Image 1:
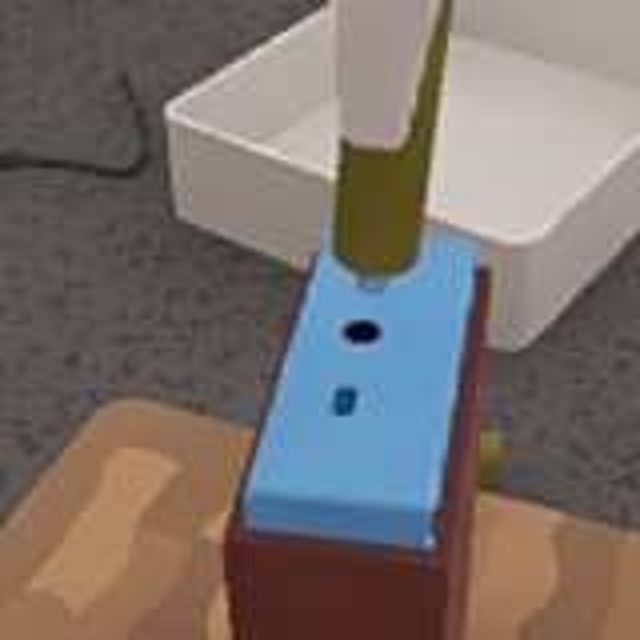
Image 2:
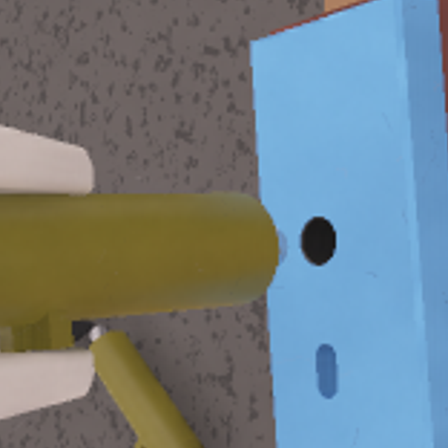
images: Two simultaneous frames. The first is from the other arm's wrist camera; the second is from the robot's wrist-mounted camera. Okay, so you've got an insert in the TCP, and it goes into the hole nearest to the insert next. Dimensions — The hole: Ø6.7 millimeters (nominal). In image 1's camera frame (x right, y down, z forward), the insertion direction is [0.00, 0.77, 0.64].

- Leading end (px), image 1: (371, 285)
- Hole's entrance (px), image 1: (362, 332)
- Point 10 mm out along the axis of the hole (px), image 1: (362, 286)
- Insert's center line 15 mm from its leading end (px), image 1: (379, 214)
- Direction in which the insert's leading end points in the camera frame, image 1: [-0.07, 0.74, 0.67]
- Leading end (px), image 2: (272, 247)
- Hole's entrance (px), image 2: (318, 241)
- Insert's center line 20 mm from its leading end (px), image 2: (171, 252)
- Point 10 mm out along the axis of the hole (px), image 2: (269, 241)
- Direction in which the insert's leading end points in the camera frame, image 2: [0.76, -0.05, 0.65]
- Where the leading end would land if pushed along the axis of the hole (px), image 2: (327, 246)
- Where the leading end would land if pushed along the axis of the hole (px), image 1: (371, 336)

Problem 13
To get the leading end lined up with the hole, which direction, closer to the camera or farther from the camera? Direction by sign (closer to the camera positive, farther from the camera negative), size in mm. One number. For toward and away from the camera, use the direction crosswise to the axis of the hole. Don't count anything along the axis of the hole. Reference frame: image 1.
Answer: -1

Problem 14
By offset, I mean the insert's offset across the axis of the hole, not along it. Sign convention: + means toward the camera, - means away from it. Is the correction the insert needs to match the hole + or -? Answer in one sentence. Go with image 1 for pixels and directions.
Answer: The correction is -.

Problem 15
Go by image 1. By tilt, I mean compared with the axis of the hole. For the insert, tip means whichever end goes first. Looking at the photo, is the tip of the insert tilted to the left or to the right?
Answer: To the left.

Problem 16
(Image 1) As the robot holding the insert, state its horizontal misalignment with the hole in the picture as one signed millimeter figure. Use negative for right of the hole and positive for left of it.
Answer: -2 mm

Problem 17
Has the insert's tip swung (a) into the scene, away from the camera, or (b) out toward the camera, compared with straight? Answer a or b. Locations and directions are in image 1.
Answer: a

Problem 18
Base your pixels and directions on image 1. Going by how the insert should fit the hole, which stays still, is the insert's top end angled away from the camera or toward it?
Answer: The top end is angled 3 degrees toward the camera.

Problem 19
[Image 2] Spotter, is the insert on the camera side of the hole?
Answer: Yes

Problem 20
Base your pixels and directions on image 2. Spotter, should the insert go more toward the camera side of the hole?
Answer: No
